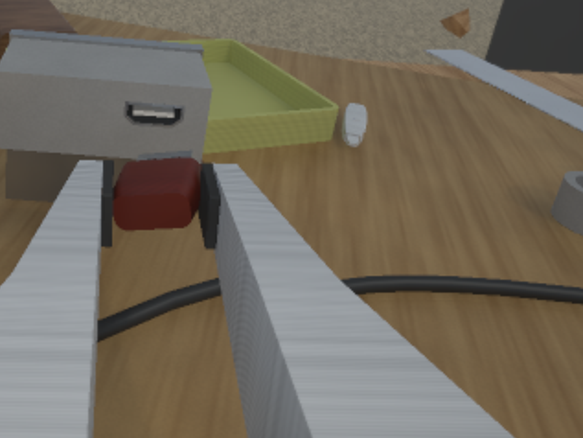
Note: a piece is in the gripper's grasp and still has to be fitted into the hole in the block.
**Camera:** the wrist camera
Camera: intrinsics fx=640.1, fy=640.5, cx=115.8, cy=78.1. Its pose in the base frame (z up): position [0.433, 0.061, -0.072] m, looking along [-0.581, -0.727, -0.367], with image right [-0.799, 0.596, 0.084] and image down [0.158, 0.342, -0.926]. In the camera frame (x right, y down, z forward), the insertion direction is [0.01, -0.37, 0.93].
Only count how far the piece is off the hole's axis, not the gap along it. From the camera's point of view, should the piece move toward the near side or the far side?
Toward the near side.

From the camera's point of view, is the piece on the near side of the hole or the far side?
The far side.

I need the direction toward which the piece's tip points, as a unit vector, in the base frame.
[-0.75, -0.66, -0.02]

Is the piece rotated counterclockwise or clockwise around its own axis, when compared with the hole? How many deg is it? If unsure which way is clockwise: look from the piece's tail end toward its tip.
16 degrees counterclockwise

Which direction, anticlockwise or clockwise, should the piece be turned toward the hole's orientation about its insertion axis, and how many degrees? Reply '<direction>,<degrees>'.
clockwise,16

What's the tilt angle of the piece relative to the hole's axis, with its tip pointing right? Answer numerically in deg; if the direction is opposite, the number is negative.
+11

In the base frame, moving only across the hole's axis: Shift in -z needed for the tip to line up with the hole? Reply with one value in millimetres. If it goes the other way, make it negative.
-6

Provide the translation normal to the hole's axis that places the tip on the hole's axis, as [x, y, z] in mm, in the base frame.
[2.8, -2.1, 6.4]

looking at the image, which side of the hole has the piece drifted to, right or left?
right

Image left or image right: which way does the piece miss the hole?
Image right

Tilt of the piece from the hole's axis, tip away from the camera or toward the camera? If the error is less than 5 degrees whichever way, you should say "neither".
neither

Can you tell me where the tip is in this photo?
(167, 159)

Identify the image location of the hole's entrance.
(153, 115)

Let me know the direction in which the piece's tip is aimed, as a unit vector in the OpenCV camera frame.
[0.21, -0.33, 0.92]

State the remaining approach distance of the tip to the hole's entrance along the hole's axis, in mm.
13 mm

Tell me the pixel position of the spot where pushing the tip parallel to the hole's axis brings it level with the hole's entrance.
(163, 136)

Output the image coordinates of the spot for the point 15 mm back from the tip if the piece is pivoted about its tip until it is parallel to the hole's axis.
(171, 190)
